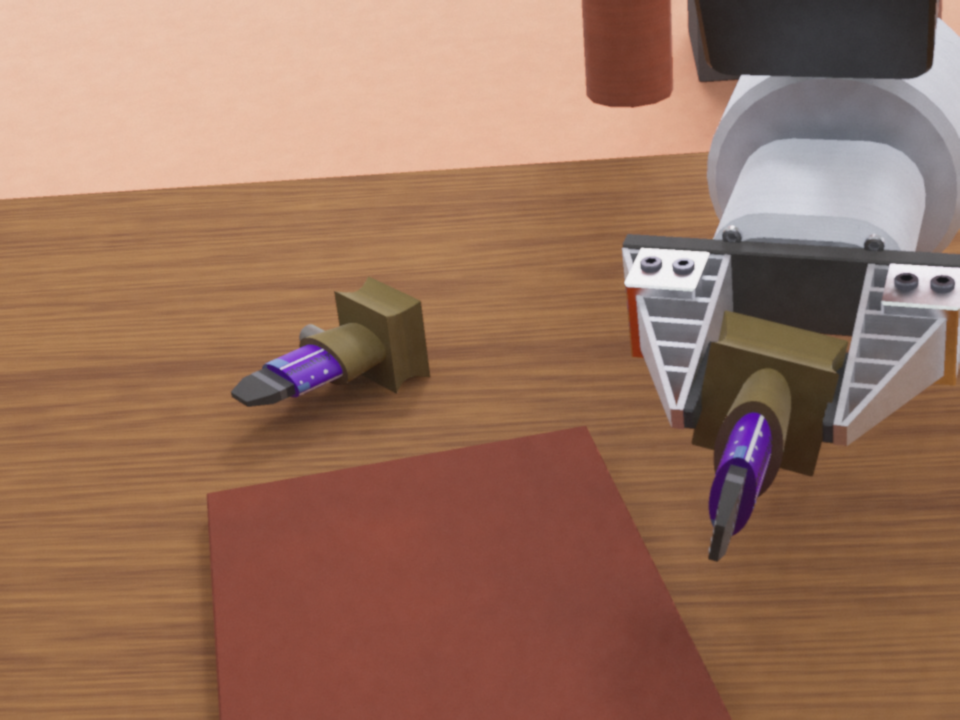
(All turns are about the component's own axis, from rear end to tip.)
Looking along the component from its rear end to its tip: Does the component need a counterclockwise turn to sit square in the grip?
no
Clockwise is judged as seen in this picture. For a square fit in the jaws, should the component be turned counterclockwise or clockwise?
counterclockwise
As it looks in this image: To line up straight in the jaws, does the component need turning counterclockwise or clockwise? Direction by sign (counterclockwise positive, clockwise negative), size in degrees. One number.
11.2
